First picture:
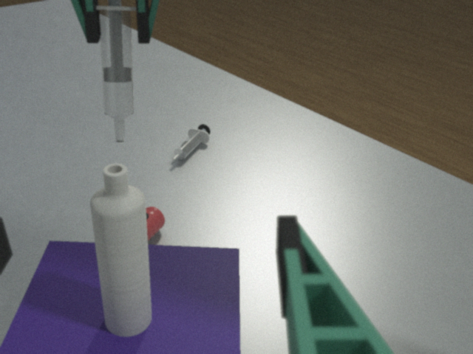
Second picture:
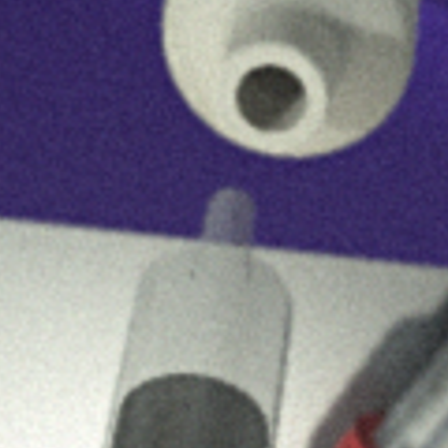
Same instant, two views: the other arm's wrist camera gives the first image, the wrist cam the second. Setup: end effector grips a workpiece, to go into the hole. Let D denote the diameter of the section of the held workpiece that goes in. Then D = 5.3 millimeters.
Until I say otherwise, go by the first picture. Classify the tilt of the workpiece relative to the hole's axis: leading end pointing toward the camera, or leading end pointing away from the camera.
toward
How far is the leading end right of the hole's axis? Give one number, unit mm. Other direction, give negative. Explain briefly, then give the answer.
Leading end at [120, 141], hole at [114, 169]
Gap along the axis ≈ 12.4 mm
Pushed straight in, it lands at [121, 162]
Its miss has a component of 7.4 px right
Scale that way ≈ 2.04 px/mm
Offset = 7.4 / 2.04 = 3.6 mm
Answer: 3.6
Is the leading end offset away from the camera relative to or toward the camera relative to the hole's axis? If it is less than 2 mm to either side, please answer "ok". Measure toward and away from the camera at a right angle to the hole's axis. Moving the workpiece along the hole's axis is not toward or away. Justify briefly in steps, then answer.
The first picture: leading end at [120, 141], hole at [114, 169]
The second picture: leading end at [232, 205], hole at [271, 99]
Let g be the gap along the axis, d the offset away from the first picture's camera, and s the offset to the right in the first picture
s ≈ 3.6 mm
In the first picture it looks 13.6 mm out along the axis: 0.84 g + 0.54 d = 13.6
In the second picture it looks 11.0 mm out along the axis: 0.36 g + 0.85 d + 0.39 s = 11.0
Solving: g = 12.3 mm, d = 6.1 mm
Answer: away
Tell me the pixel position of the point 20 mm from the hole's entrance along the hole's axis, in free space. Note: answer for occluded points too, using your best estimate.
[111, 134]
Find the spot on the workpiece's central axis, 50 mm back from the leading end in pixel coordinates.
[115, 37]
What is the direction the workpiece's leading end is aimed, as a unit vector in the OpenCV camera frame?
[-0.03, 0.95, 0.31]
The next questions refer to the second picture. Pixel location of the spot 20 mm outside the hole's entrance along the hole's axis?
[249, 174]
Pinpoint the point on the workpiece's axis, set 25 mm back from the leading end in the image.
[200, 387]
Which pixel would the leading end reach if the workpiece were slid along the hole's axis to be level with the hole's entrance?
[246, 157]
